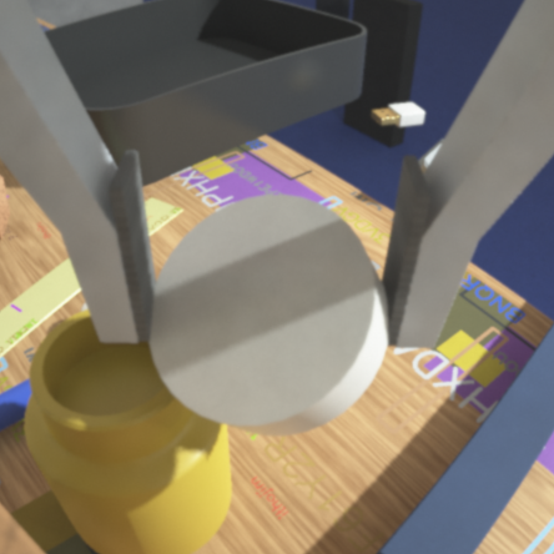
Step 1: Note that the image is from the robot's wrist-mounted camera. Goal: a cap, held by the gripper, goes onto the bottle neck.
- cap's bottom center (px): (281, 326)
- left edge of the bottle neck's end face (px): (31, 368)
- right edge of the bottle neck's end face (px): (188, 349)
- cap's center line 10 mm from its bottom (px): (261, 310)
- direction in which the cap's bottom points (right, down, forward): [0.36, 0.28, 0.89]
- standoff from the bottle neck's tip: 11.5 mm
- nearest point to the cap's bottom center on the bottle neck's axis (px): (97, 321)
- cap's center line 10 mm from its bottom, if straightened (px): (282, 288)
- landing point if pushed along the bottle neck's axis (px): (279, 365)
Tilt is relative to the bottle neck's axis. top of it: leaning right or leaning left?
left
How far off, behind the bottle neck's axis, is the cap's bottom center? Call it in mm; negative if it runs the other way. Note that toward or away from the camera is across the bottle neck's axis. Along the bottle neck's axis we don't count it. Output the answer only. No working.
-7.7
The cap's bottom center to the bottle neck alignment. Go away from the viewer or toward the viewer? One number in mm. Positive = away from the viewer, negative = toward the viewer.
7.7
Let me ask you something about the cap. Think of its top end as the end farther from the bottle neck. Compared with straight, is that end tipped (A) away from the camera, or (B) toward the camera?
B
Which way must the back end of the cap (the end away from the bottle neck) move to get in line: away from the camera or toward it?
Away from the camera
